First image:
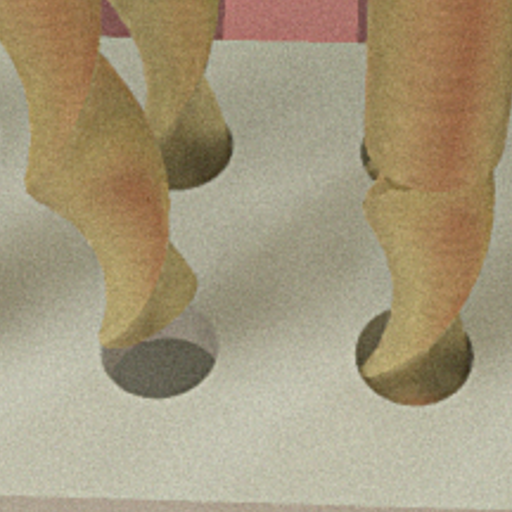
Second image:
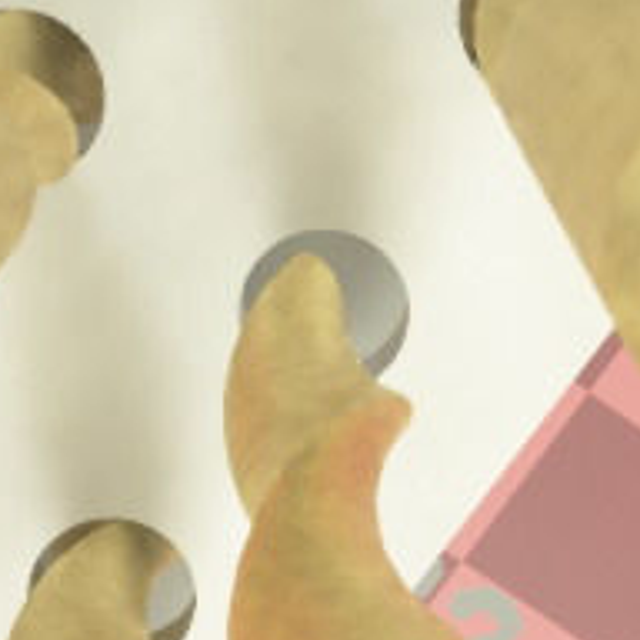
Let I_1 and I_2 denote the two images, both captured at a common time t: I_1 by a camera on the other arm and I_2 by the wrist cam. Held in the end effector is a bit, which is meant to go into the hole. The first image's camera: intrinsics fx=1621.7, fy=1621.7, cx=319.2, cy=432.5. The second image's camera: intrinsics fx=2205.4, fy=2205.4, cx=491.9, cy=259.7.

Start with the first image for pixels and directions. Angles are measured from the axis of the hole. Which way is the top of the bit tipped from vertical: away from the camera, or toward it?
toward

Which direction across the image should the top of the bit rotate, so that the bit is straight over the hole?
Right

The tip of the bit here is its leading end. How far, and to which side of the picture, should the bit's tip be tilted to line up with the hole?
6° to the left

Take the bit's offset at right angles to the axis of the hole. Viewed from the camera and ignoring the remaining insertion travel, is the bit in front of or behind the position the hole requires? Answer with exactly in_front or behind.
behind

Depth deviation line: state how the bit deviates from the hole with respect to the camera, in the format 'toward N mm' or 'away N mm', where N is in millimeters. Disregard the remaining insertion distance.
away 0.9 mm
